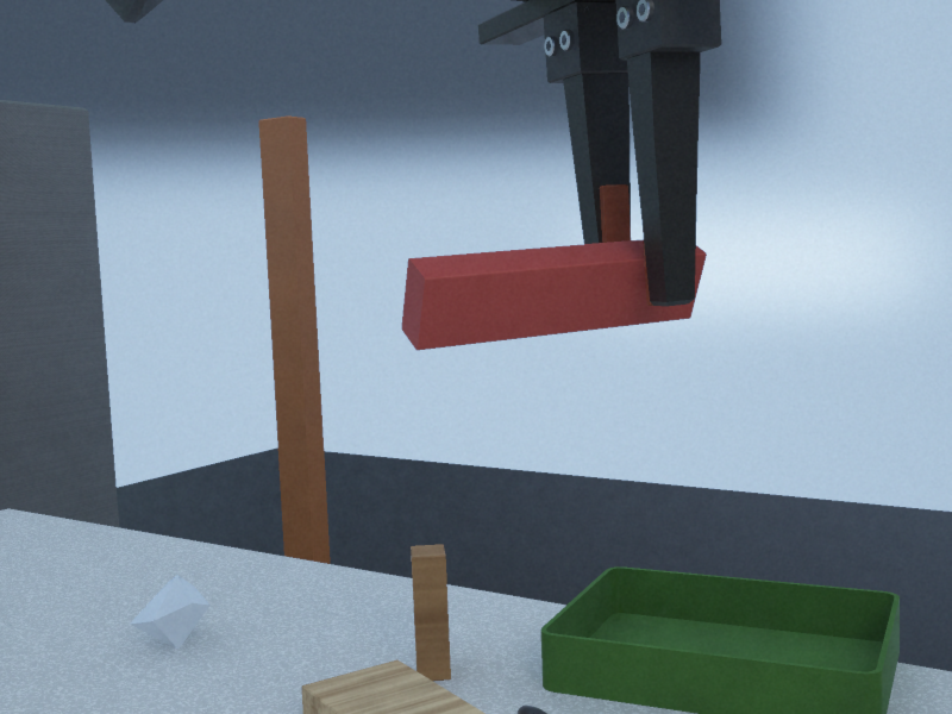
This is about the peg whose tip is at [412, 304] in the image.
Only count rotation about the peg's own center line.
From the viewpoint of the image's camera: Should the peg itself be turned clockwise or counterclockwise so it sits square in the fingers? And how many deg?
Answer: counterclockwise, 26.5 deg

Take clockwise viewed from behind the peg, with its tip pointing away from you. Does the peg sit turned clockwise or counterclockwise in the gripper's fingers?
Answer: counterclockwise

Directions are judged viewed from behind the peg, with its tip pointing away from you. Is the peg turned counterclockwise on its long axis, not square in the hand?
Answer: yes
